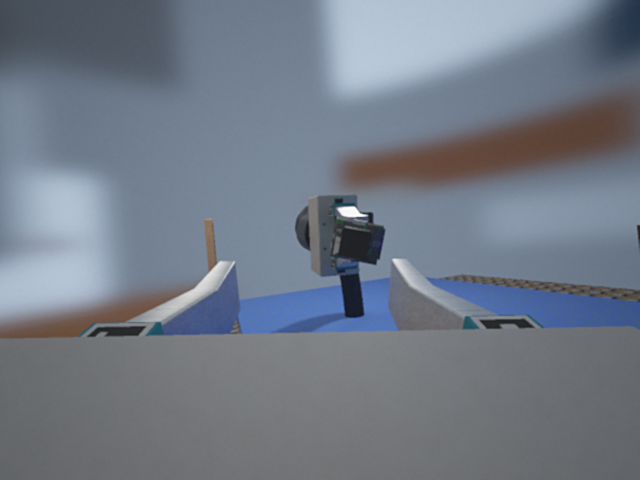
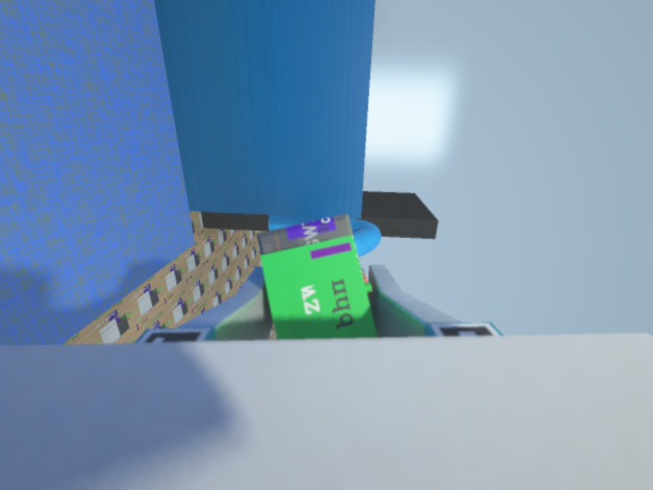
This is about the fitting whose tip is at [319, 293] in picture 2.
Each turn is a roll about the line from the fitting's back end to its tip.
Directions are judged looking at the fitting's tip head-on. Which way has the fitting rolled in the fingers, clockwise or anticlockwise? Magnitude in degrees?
12° clockwise

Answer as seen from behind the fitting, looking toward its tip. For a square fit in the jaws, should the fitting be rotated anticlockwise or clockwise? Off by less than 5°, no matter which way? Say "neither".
Clockwise
